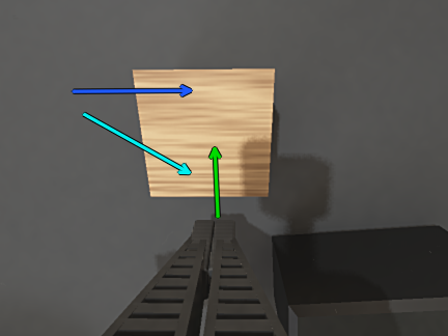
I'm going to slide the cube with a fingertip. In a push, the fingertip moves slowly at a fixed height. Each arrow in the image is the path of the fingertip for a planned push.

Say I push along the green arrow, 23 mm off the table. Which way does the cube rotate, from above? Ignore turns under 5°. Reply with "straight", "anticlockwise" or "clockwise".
straight
